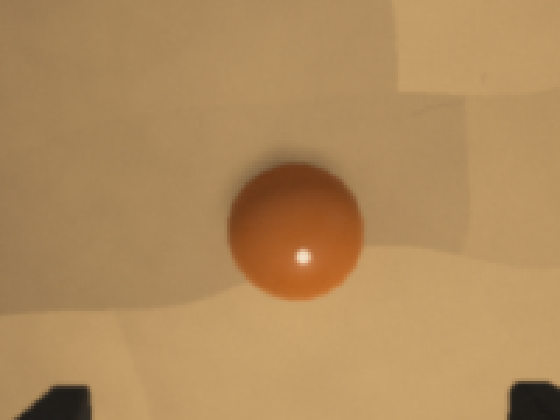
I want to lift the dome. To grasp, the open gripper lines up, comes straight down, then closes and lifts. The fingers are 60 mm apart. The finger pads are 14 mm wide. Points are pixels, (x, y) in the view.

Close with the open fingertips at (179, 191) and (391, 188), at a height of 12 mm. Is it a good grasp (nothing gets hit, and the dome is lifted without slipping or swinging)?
No
